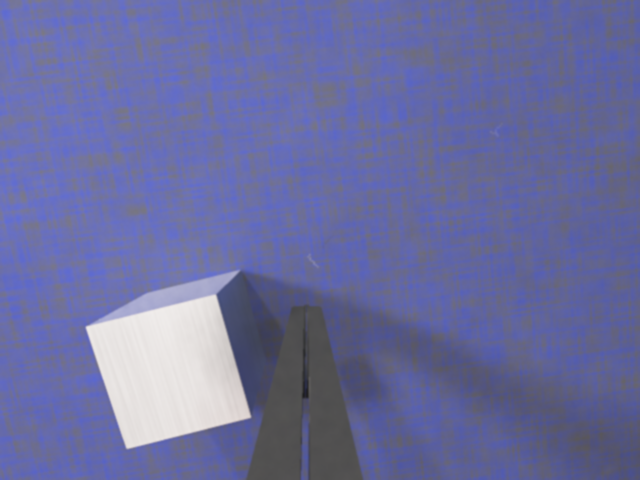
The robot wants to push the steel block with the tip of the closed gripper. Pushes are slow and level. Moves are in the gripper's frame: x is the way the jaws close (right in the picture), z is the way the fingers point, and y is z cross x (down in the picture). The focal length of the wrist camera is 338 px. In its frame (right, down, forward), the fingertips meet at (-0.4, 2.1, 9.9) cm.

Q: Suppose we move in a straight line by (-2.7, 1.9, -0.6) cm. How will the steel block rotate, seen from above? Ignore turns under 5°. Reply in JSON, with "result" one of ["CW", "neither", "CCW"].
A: {"result": "CW"}

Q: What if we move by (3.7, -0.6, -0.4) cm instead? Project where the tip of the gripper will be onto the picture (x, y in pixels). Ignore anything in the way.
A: (438, 303)
